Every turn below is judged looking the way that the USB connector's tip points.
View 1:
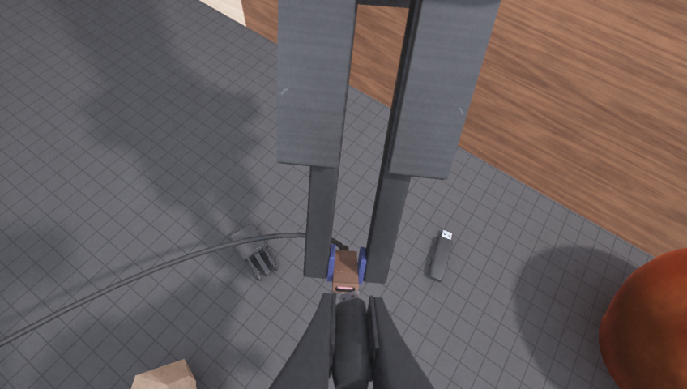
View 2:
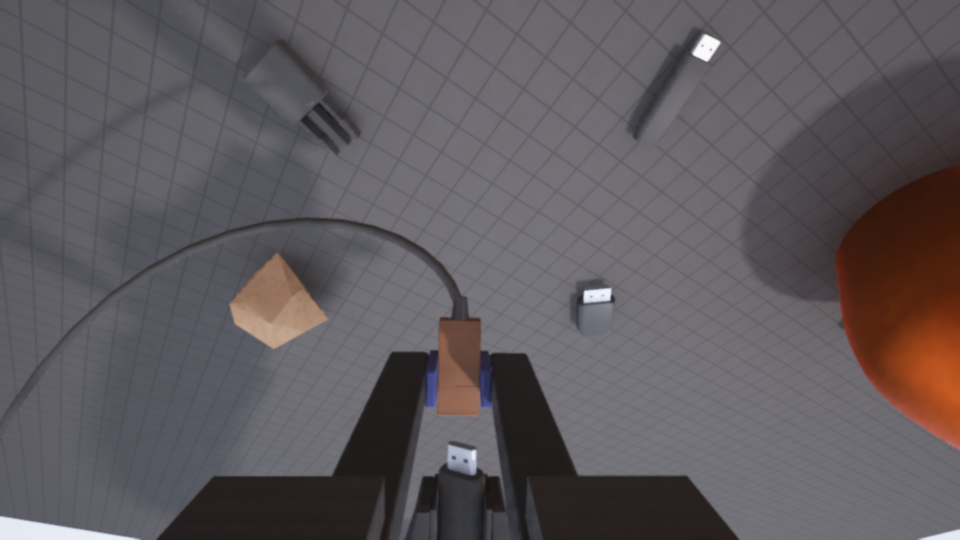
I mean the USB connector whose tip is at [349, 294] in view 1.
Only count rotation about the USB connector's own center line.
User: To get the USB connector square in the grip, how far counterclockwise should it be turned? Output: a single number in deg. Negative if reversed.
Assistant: -28.1
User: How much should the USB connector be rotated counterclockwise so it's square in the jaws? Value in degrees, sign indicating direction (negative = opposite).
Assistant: -28.1
